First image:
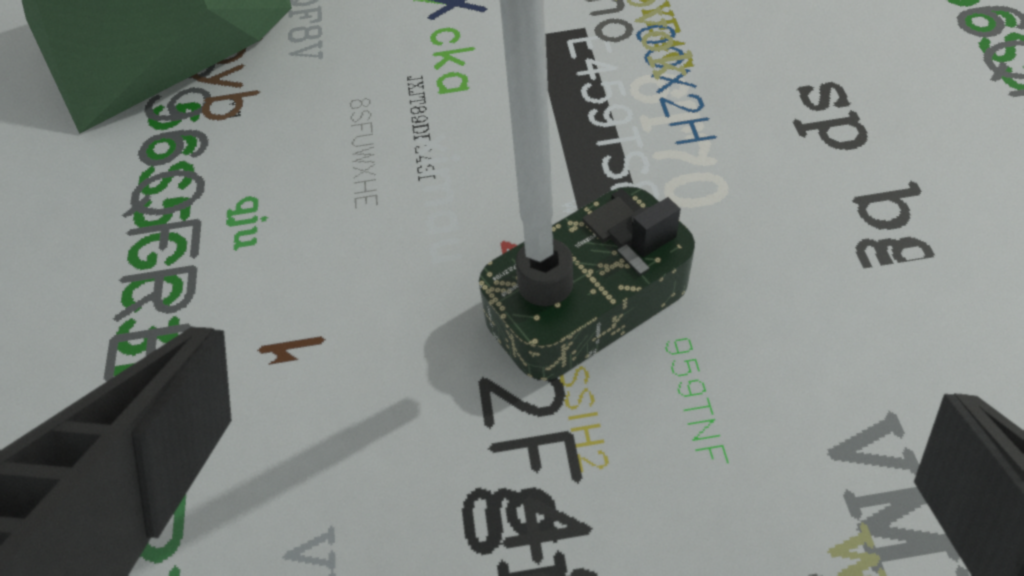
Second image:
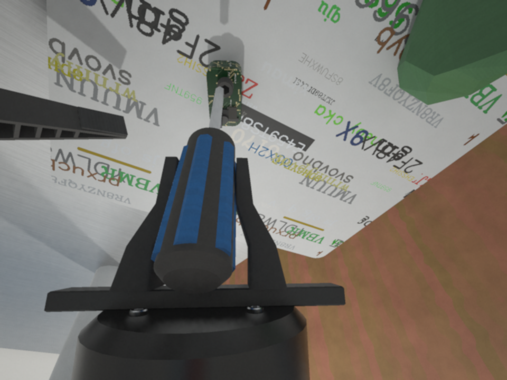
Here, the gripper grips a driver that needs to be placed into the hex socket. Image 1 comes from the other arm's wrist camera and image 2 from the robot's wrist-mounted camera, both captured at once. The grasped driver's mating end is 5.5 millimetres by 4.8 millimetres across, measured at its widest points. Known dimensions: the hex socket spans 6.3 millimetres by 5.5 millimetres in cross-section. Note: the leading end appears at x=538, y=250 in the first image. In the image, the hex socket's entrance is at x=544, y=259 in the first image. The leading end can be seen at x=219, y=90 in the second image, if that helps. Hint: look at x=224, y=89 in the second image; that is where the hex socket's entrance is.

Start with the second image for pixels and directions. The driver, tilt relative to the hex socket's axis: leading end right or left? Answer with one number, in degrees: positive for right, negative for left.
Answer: 0
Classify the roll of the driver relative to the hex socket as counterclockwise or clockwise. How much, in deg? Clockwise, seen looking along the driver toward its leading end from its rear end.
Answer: 0°
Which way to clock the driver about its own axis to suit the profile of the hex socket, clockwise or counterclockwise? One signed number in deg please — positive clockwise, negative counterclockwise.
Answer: 0
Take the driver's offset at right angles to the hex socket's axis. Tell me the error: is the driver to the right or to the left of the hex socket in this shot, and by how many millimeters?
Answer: To the left, 3.1 millimeters
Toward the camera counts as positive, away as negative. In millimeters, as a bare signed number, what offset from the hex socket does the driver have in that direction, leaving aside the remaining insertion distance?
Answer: 2.2
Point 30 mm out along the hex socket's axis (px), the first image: x=537, y=146
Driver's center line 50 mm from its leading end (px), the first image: x=522, y=13
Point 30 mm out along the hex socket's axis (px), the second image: x=222, y=111
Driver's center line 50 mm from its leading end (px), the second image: x=213, y=133
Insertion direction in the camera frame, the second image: [-0.04, -0.70, 0.71]
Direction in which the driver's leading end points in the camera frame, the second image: [-0.04, -0.70, 0.71]
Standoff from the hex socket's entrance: 7.9 mm
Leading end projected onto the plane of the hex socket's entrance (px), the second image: x=220, y=85
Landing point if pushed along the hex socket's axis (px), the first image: x=540, y=275
